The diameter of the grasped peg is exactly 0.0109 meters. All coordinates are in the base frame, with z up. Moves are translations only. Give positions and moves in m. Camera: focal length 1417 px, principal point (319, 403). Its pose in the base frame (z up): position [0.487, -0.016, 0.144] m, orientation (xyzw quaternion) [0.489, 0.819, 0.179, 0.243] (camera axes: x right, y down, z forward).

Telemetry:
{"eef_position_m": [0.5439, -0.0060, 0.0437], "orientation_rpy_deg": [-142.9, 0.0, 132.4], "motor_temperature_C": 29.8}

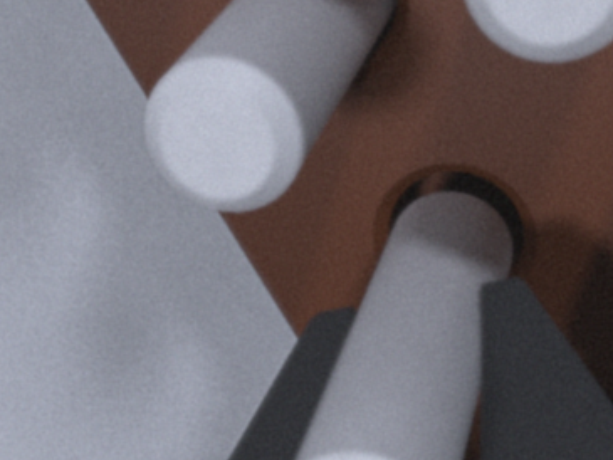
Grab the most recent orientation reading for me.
[-142.9, 0.0, 132.4]
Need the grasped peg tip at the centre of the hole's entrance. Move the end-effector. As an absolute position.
[0.5439, -0.0060, 0.0435]
